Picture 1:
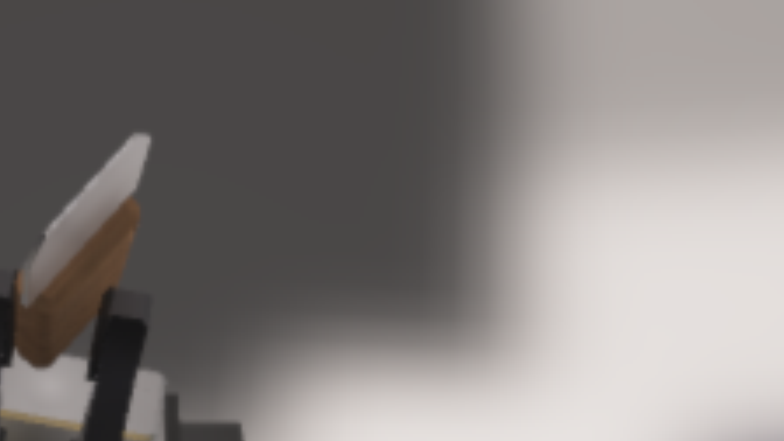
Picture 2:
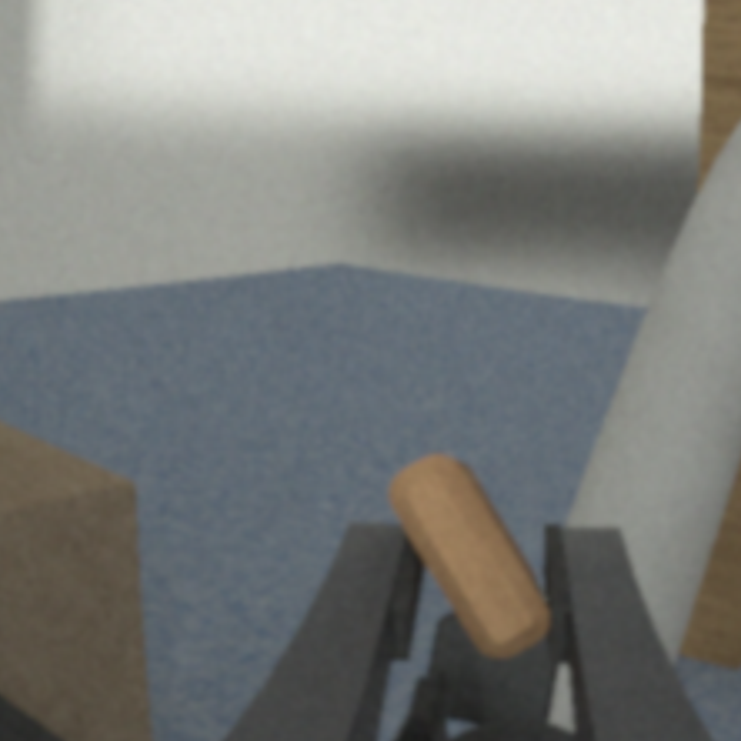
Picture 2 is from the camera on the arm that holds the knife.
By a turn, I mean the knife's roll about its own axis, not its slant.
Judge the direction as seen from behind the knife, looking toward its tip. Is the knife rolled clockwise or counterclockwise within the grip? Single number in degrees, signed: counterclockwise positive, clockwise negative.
+32

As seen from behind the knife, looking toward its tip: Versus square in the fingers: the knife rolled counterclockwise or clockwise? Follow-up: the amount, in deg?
32 degrees counterclockwise

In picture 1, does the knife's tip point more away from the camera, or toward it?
Toward

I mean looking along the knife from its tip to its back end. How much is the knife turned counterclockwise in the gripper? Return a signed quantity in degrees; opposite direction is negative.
-32
